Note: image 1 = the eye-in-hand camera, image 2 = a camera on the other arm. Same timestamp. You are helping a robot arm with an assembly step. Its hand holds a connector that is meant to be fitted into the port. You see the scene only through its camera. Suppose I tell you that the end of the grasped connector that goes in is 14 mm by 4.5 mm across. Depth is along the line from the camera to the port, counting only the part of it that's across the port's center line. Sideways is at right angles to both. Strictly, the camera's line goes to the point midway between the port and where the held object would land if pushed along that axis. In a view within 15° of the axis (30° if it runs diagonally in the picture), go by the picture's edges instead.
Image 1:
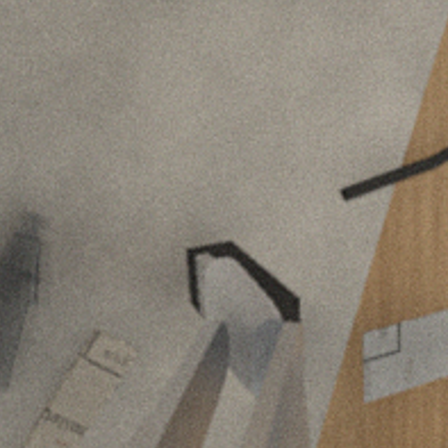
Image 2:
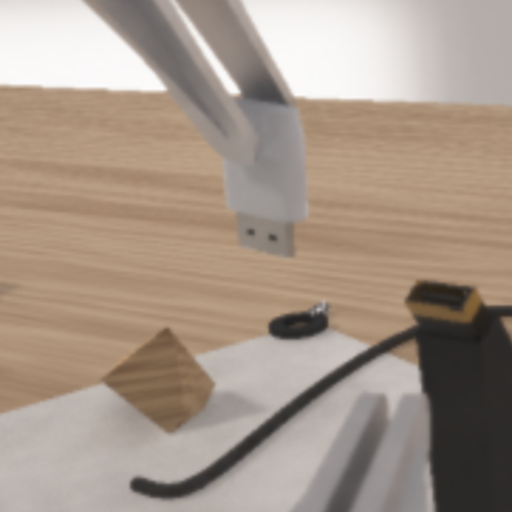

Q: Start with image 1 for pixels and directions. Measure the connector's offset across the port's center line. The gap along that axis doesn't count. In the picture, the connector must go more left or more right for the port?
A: More right
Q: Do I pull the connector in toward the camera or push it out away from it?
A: Push it out away from the camera, 26.7 mm.
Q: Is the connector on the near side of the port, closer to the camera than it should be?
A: Yes
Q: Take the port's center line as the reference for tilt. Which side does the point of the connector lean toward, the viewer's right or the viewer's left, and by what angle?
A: The viewer's left, 33°
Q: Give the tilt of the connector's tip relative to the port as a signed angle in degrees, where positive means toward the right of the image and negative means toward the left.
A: -33°
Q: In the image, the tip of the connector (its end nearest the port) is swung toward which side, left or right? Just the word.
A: left
